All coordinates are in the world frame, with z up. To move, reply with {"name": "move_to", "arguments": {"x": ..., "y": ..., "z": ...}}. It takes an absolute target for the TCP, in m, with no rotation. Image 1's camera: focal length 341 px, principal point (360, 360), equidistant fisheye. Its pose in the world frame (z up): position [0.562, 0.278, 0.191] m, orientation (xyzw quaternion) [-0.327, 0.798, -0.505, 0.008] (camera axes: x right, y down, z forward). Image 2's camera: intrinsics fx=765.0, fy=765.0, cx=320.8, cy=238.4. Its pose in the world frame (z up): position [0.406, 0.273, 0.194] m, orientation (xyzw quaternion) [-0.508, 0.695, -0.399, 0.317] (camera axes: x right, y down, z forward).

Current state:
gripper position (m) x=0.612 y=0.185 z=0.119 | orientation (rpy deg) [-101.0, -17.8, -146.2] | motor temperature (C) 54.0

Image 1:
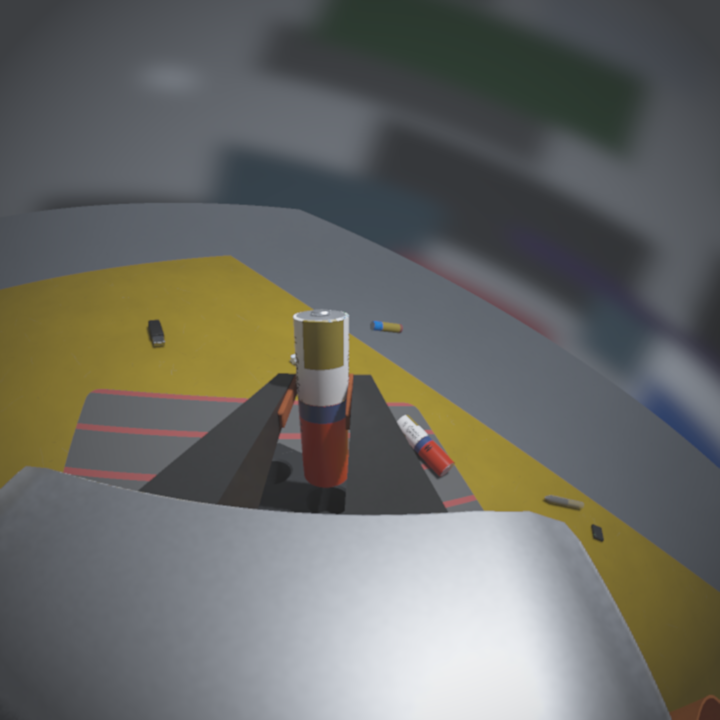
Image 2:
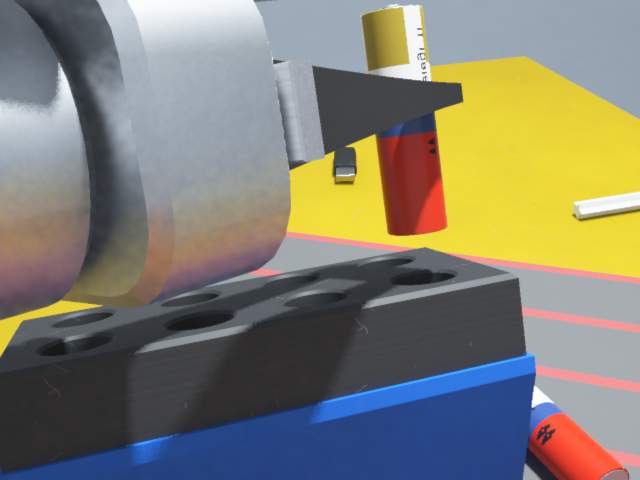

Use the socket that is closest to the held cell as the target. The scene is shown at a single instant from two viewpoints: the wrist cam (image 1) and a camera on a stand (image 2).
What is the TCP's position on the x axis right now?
0.612
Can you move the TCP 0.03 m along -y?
{"name": "move_to", "arguments": {"x": 0.612, "y": 0.155, "z": 0.119}}
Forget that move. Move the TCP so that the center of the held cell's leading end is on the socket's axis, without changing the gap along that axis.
{"name": "move_to", "arguments": {"x": 0.612, "y": 0.185, "z": 0.119}}
